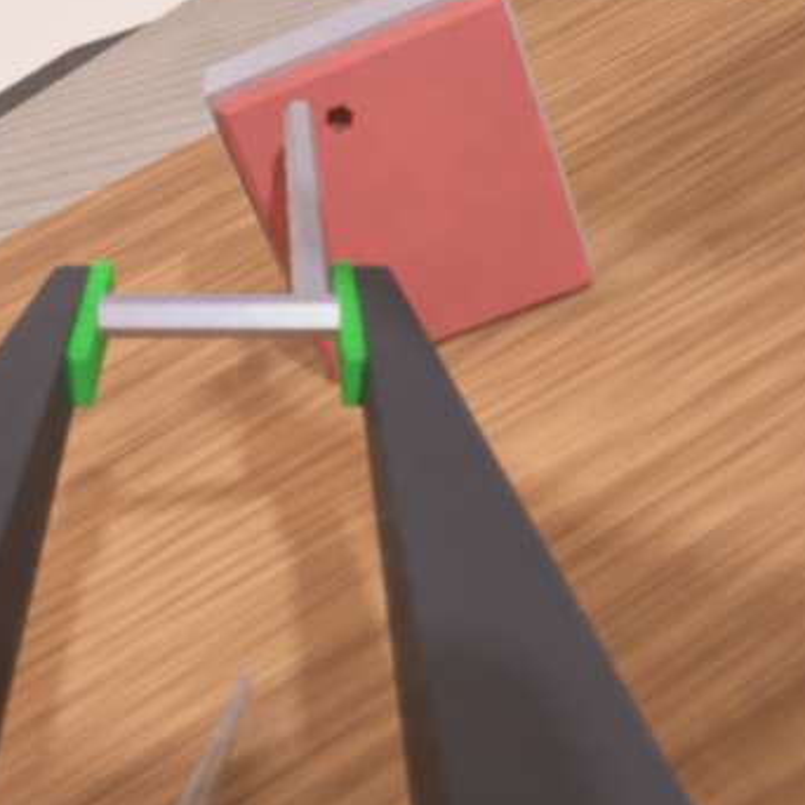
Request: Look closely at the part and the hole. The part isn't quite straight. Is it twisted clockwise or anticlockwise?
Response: clockwise
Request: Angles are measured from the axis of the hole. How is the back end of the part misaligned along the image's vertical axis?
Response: Tilted down
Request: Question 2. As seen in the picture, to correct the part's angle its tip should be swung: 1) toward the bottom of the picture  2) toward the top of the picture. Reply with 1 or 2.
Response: 1
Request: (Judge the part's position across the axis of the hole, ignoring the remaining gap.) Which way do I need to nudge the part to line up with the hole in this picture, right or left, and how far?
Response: Right, 6.7 mm
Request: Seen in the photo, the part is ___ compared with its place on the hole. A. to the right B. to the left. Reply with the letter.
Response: B
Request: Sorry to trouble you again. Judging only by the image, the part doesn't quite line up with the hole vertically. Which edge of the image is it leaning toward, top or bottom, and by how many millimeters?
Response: Top, 3.7 mm
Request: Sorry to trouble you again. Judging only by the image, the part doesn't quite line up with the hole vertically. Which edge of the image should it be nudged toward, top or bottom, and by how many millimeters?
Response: Bottom, 3.7 mm
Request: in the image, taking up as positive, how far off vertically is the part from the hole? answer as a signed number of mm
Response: +3.7 mm
